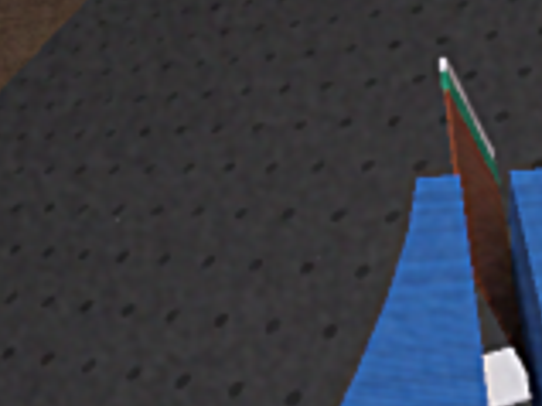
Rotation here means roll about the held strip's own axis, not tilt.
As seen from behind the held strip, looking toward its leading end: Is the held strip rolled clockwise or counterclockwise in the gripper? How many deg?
Counterclockwise, 22°
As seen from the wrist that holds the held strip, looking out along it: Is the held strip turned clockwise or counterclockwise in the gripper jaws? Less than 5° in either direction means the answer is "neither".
Counterclockwise
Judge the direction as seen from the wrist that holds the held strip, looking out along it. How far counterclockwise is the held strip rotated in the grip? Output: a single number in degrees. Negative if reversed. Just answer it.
+22
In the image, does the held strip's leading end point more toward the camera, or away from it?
Away
